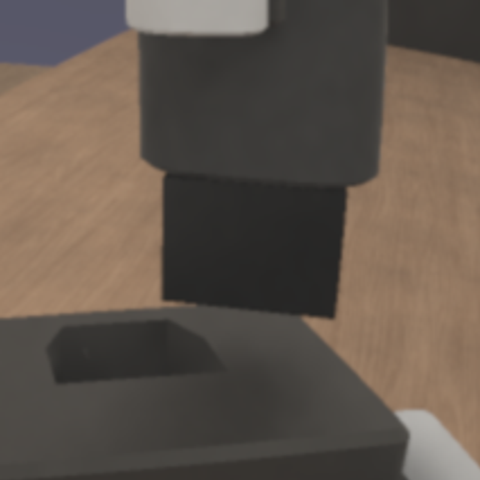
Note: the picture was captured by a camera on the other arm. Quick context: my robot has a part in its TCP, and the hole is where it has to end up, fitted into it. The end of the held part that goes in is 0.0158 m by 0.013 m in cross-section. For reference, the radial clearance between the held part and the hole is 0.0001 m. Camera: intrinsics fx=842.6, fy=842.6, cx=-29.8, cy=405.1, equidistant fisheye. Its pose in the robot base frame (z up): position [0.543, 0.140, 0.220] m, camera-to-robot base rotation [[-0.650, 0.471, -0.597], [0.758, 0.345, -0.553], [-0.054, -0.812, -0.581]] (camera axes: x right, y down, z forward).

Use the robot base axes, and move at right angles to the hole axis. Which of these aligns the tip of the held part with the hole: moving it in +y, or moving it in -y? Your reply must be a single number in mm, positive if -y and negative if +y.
9.5
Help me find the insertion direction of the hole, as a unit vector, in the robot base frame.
[0.09, 0.10, -0.99]
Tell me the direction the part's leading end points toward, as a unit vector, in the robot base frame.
[0.08, 0.09, -0.99]
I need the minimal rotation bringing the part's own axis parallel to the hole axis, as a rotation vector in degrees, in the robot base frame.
[1, -1, 0]
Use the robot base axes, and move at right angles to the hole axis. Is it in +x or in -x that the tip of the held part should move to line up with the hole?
+x
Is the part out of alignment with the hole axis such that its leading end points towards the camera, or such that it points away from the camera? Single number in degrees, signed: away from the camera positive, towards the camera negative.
1
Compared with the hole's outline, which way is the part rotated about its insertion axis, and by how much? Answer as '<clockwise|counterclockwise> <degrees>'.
clockwise 24
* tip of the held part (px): (252, 286)
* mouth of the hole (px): (128, 348)
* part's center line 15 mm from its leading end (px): (260, 130)
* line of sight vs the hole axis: 66°
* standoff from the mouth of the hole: 6.2 mm
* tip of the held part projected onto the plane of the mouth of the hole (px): (248, 345)
